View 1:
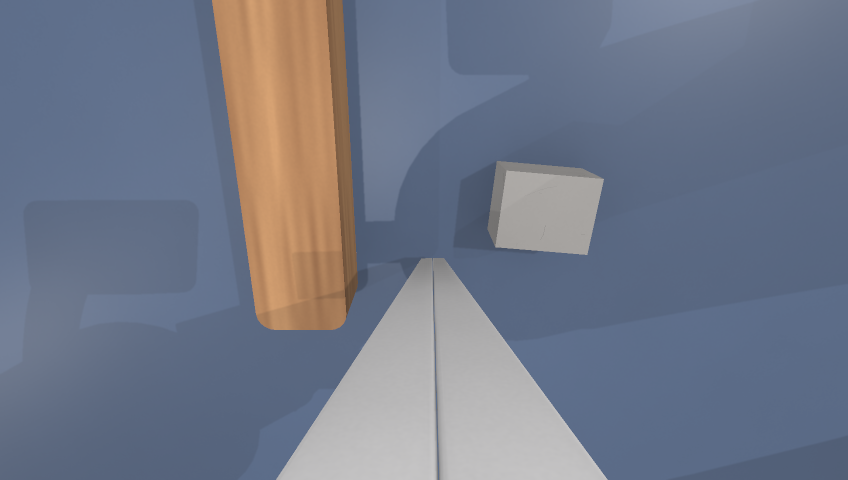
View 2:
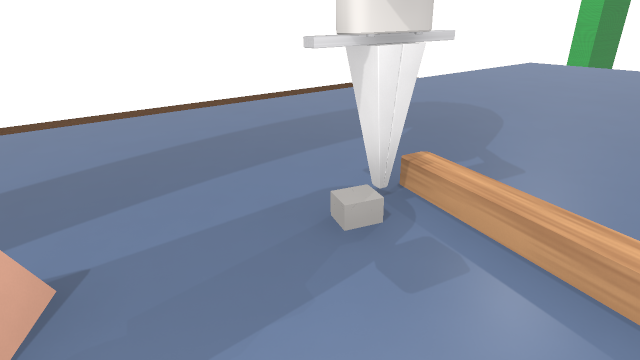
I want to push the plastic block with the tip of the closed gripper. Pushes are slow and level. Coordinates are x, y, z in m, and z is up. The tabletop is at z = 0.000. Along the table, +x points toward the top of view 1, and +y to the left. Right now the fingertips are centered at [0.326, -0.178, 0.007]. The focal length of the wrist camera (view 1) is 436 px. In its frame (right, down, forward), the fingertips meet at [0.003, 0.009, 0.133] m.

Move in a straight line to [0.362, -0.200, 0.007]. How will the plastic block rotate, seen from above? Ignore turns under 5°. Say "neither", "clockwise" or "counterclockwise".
clockwise
